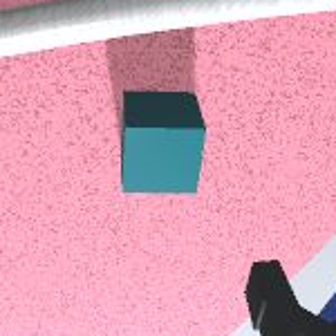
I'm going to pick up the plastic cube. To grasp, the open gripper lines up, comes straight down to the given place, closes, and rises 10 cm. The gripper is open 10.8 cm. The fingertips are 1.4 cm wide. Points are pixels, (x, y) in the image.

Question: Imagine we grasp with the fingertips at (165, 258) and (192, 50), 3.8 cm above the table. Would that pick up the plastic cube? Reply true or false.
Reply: false
